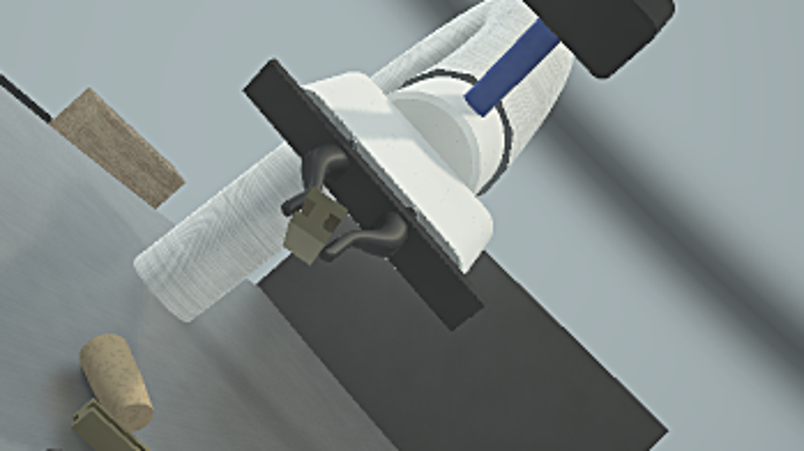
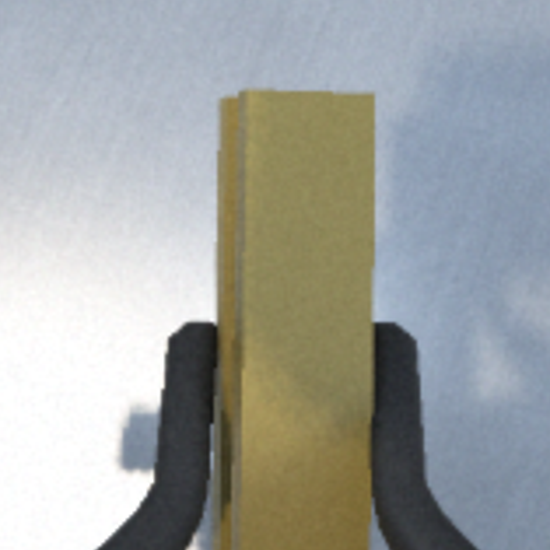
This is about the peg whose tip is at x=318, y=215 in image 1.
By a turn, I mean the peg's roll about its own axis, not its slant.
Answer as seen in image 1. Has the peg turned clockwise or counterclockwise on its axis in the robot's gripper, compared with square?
counterclockwise

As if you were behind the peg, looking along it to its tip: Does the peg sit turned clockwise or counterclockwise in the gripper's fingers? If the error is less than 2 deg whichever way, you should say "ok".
clockwise

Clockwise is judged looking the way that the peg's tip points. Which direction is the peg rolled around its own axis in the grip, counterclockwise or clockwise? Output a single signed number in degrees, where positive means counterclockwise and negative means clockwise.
-16

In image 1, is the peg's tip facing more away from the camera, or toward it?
toward

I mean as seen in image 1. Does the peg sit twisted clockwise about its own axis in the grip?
no
